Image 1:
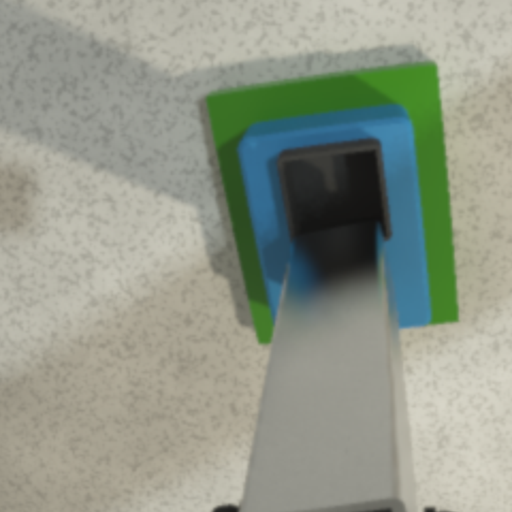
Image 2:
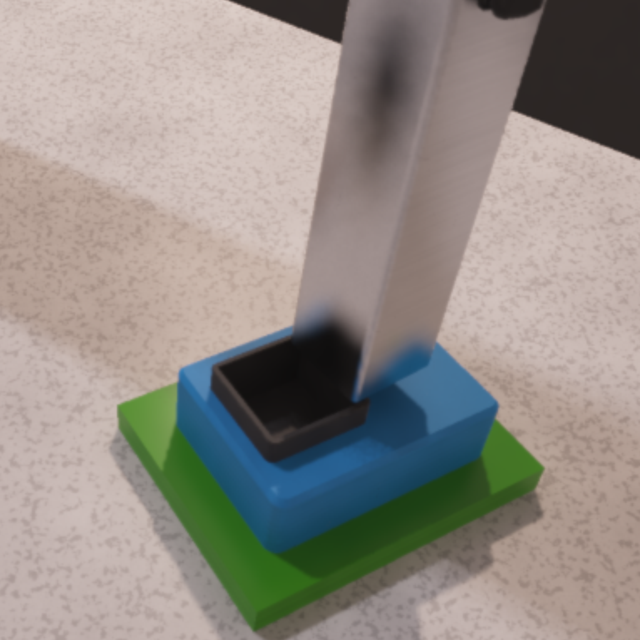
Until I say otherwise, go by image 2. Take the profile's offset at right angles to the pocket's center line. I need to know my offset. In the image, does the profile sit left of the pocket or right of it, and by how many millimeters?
Right of it, 17.6 mm
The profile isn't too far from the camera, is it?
Yes, it is.
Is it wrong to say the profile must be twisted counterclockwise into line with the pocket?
Yes
